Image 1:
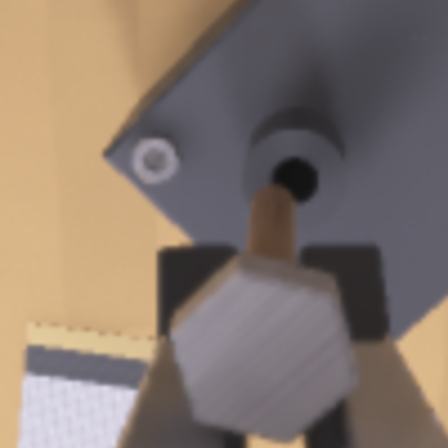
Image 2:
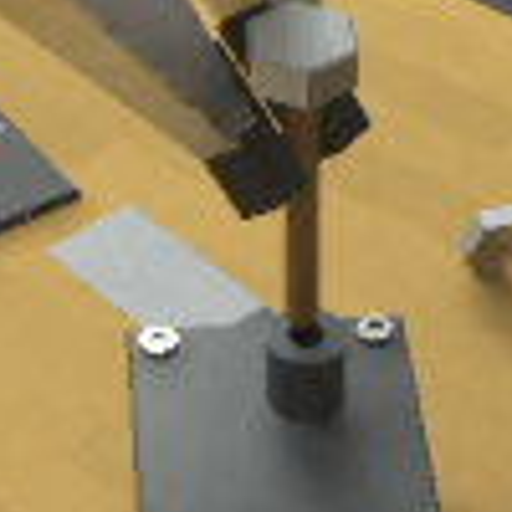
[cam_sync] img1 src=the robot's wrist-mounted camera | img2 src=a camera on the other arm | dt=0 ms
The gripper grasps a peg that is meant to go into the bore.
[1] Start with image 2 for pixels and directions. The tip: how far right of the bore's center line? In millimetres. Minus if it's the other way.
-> -0.8

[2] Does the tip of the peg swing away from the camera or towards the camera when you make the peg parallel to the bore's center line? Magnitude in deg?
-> towards, 1°

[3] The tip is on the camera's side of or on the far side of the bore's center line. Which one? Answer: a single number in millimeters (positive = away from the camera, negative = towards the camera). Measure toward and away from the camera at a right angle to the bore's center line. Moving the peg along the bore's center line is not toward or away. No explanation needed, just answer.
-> +4.0
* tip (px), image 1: (273, 206)
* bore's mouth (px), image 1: (294, 181)
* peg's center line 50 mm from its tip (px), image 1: (264, 358)
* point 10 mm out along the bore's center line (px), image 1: (293, 202)
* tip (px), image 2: (301, 315)
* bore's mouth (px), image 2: (306, 334)
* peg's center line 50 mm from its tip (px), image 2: (301, 39)
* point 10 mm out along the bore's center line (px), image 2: (307, 285)
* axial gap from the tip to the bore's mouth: 0.5 mm
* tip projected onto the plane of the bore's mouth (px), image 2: (301, 317)
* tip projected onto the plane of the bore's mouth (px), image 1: (273, 205)

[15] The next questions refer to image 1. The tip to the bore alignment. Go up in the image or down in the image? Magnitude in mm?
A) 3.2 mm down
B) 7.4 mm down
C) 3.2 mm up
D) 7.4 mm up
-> C

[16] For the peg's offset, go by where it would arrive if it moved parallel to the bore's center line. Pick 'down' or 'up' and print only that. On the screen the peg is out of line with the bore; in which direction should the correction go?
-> up
